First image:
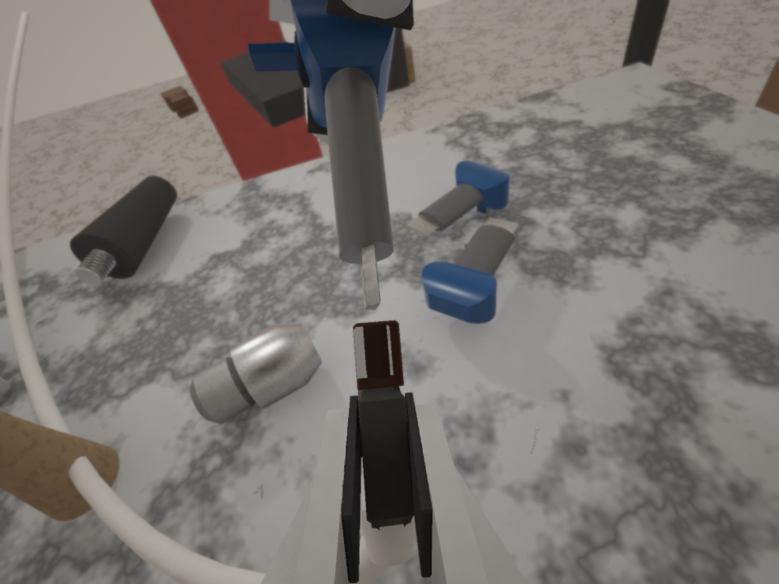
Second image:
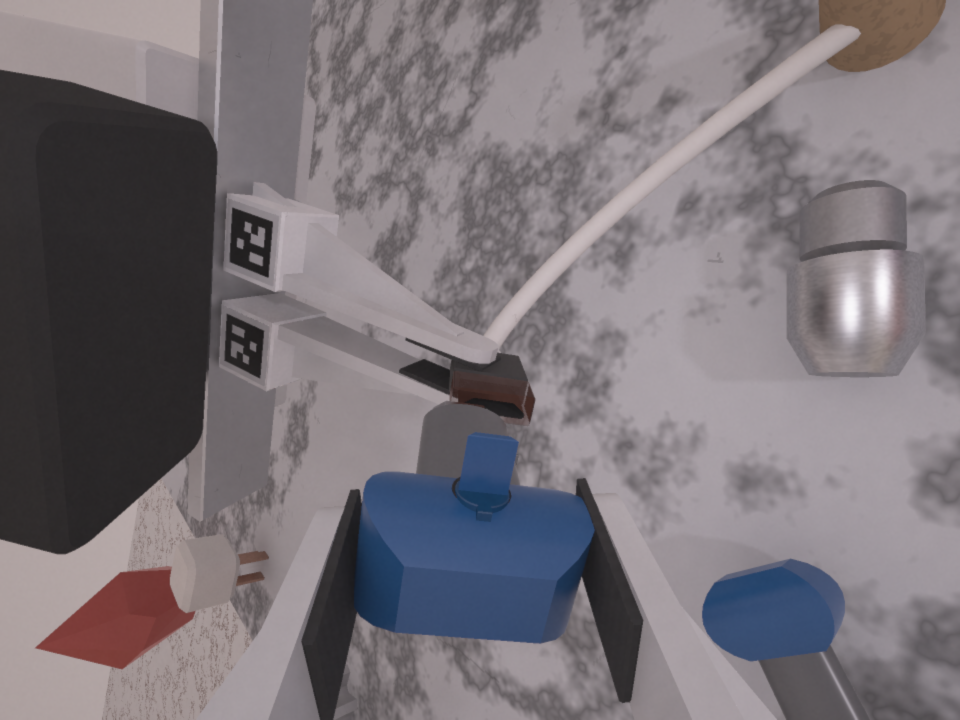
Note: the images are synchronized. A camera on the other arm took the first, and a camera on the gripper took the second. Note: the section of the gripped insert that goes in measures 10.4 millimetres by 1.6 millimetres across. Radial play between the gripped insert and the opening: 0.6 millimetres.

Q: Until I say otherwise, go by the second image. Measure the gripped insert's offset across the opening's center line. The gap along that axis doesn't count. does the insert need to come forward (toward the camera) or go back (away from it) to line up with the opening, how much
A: back, 1.7 mm
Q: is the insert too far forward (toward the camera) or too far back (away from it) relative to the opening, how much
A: too far forward, 1.7 mm
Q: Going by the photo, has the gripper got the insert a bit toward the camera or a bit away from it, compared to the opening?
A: A bit toward the camera, 1.7 mm.
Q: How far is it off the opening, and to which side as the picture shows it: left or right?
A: 4.8 mm to the left
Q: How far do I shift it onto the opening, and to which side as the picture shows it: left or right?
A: 4.8 mm to the right
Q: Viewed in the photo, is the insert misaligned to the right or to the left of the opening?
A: Left
